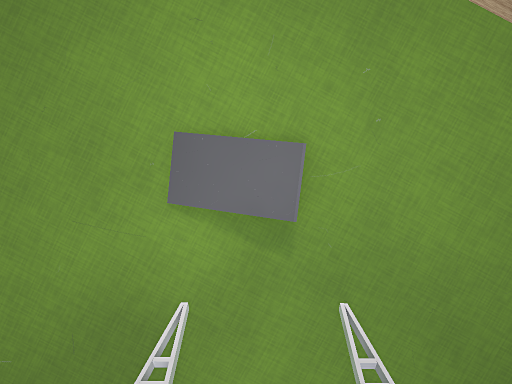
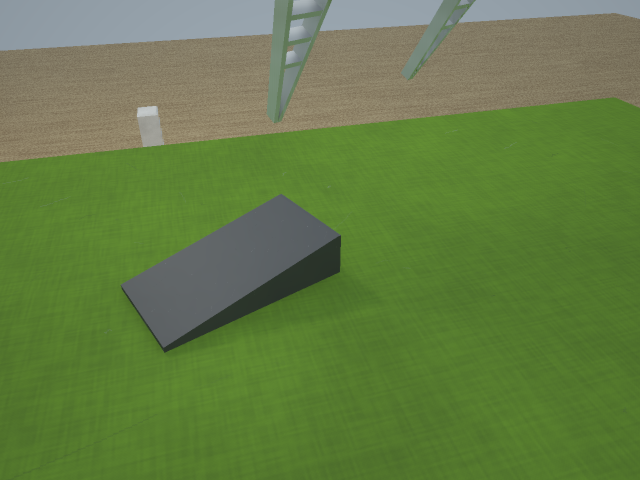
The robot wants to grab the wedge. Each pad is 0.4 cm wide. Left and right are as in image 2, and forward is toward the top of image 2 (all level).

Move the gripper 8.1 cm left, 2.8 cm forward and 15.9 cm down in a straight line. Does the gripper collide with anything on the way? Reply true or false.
true
